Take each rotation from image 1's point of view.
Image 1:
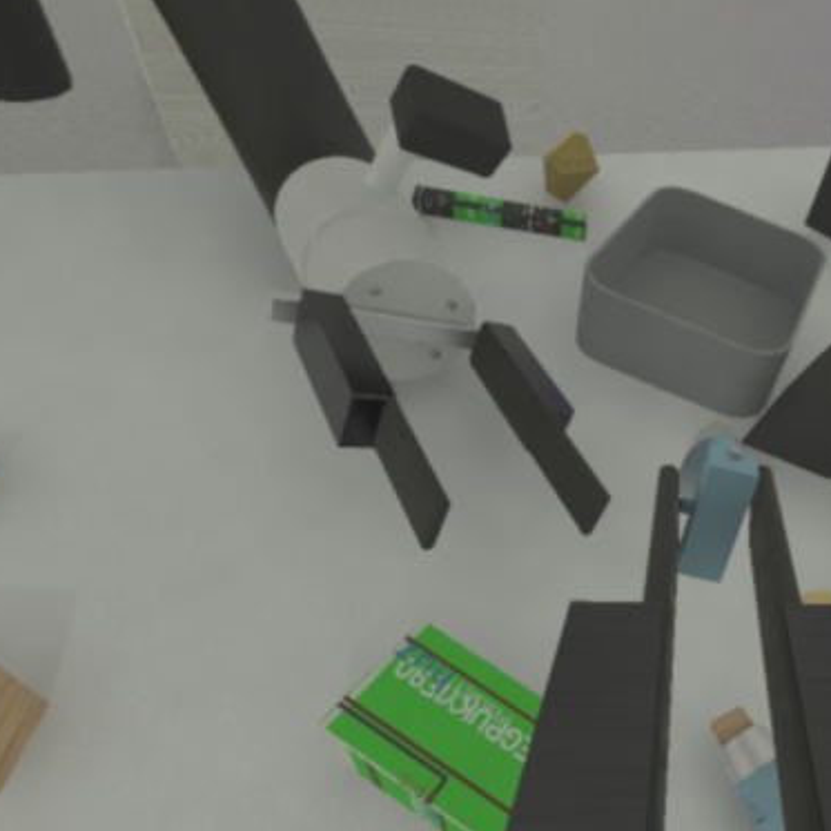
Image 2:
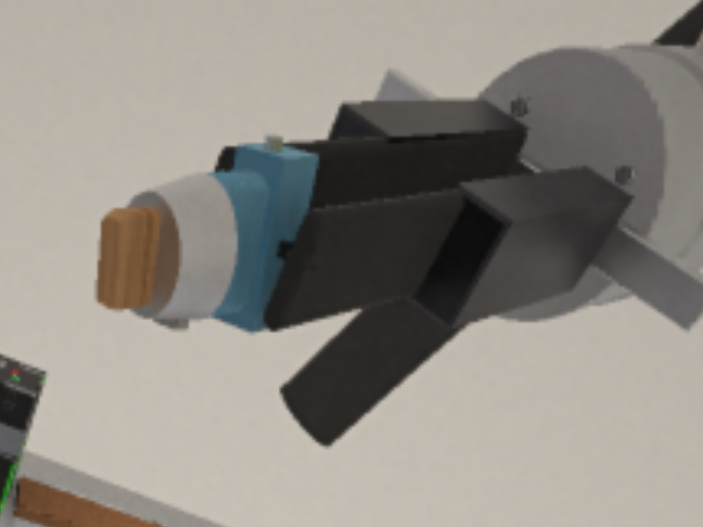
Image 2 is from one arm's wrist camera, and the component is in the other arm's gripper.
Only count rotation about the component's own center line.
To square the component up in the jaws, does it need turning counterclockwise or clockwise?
Counterclockwise
